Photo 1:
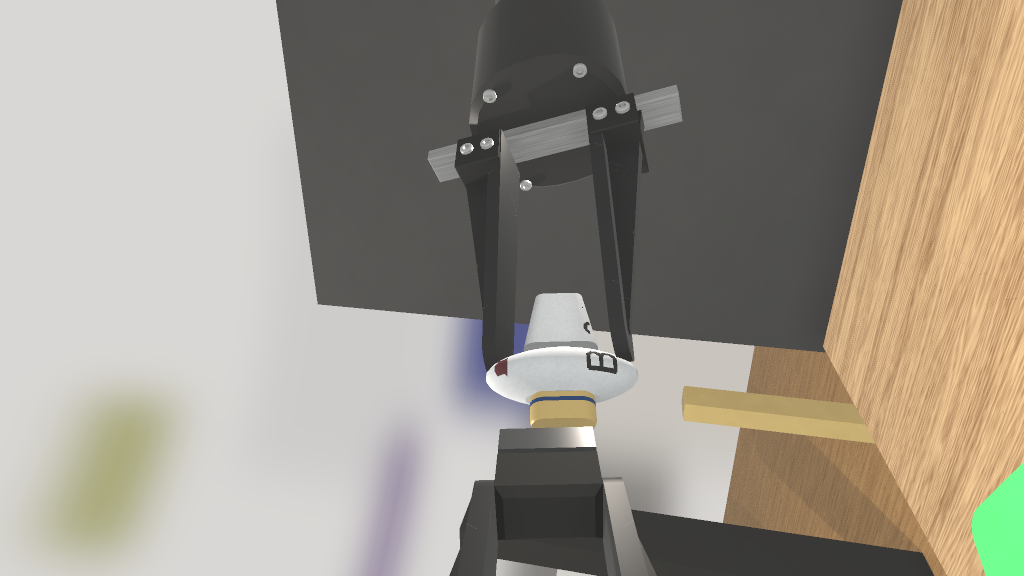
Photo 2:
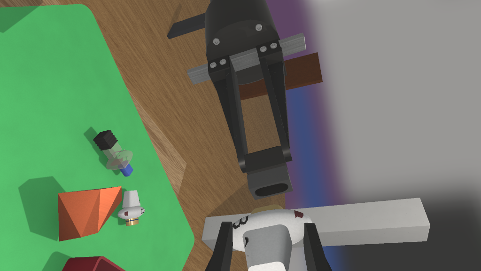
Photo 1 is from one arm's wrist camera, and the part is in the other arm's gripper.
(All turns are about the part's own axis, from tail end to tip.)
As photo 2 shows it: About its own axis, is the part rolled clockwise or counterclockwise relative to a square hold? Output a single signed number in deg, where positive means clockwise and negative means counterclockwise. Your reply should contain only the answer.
-14.5
